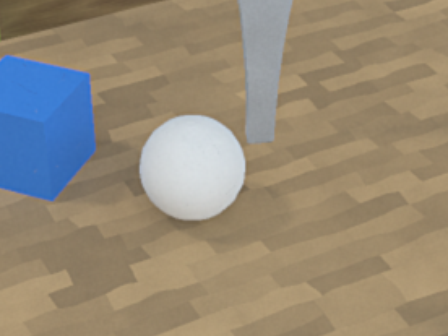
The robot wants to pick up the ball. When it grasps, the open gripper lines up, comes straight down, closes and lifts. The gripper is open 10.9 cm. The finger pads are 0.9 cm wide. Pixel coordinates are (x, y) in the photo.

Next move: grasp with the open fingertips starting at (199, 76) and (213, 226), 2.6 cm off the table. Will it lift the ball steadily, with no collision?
Yes
